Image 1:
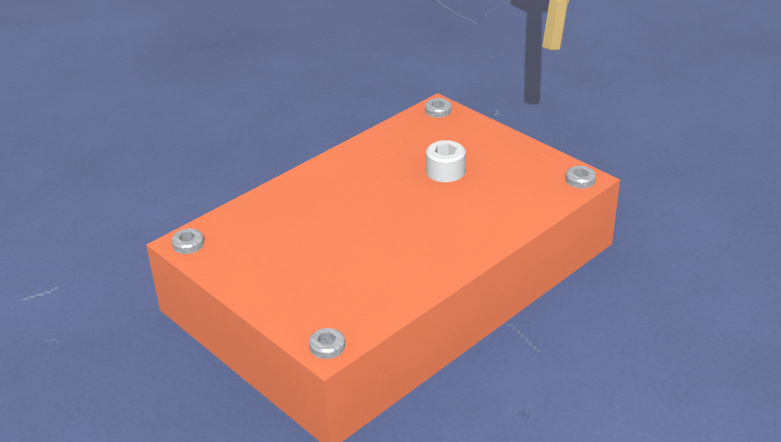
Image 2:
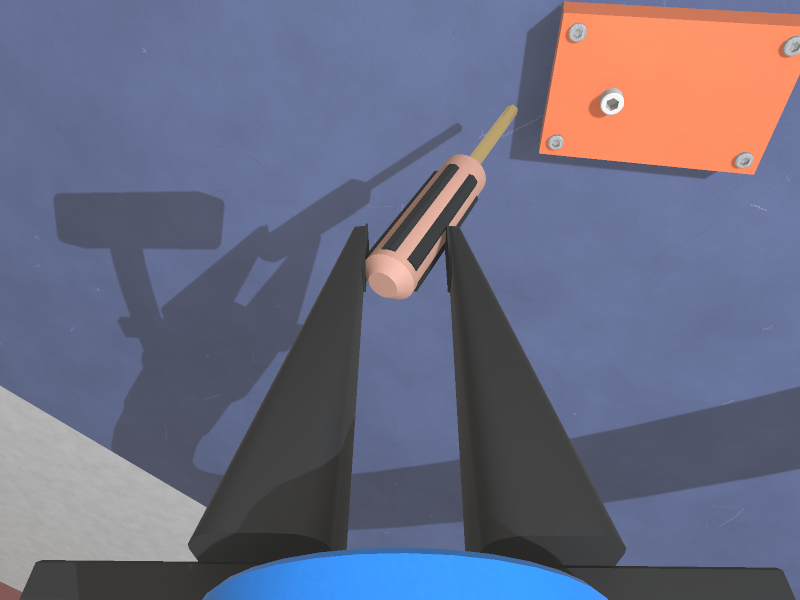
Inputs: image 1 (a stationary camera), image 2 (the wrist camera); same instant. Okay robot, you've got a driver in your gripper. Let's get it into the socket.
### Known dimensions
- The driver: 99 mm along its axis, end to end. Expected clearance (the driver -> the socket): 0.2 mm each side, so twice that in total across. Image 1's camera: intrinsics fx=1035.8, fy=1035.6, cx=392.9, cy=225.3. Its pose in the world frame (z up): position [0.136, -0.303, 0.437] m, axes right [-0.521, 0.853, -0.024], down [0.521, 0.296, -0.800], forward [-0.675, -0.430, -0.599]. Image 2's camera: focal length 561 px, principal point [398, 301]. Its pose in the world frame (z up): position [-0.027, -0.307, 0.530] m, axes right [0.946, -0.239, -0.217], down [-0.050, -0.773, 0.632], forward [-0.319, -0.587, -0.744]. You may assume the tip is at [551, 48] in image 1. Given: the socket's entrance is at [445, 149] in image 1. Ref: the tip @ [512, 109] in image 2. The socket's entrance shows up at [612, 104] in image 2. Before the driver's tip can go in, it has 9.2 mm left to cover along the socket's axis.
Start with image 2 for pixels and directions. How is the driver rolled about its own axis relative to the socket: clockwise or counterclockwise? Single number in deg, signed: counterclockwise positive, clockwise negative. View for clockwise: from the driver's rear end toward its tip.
0
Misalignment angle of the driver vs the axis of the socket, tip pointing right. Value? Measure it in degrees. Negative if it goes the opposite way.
14
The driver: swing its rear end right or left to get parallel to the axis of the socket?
right
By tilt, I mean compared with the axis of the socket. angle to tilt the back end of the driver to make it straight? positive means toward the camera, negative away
+2°
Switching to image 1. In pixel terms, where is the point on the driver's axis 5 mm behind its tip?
[555, 24]
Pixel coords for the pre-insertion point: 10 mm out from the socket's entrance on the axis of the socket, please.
[446, 105]
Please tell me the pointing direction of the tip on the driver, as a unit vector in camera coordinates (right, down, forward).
[-0.09, 0.91, 0.41]
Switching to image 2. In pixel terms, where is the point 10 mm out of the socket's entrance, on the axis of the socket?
[614, 115]
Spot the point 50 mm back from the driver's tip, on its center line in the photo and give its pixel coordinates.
[459, 182]
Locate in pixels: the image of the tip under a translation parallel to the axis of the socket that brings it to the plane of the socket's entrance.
[514, 100]
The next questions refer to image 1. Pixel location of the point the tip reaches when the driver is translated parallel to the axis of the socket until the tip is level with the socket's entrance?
[548, 86]
